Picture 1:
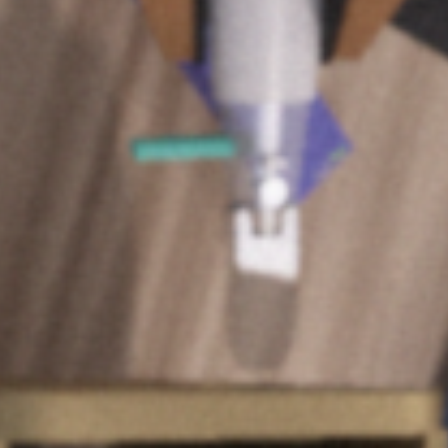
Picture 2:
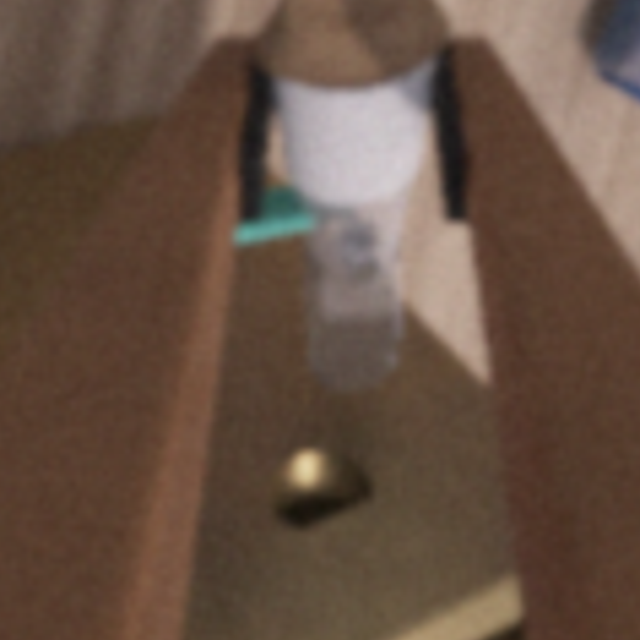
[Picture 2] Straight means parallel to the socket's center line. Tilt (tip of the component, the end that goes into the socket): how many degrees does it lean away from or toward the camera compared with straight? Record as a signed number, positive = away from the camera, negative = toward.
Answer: 20°
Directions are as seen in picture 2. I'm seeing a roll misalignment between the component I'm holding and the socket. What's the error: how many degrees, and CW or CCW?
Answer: 17° CW
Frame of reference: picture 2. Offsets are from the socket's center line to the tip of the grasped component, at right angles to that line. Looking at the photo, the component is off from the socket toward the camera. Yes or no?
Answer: No
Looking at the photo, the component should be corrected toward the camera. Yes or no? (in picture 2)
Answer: Yes
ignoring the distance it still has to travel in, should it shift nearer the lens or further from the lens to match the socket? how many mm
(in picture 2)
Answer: nearer the lens, 12 mm
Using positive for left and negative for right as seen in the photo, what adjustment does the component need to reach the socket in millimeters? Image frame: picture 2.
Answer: +3 mm
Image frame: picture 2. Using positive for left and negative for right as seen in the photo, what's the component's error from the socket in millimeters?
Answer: -3 mm
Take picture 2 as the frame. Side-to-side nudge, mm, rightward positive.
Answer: -3 mm
